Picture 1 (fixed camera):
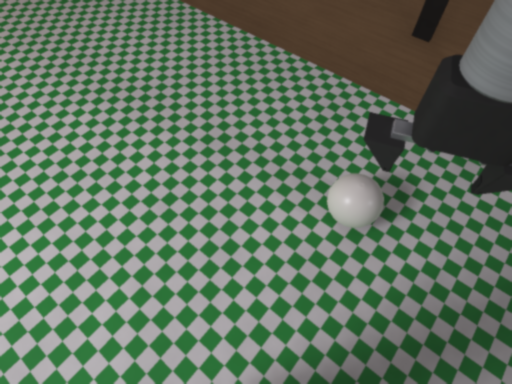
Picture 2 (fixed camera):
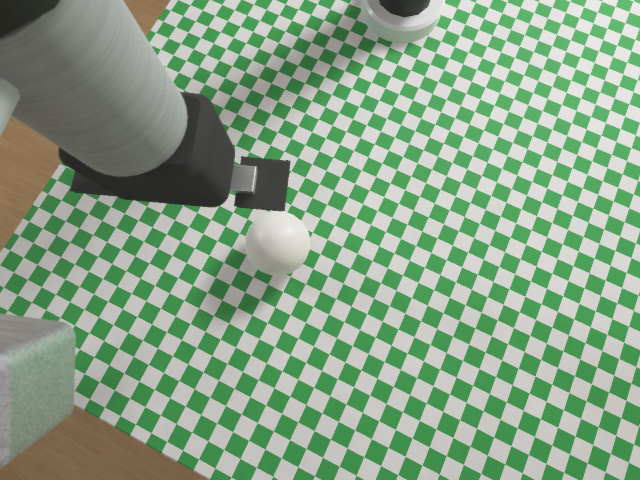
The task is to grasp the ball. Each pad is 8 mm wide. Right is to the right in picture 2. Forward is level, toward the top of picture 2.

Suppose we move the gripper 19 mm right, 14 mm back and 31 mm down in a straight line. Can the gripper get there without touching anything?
Yes
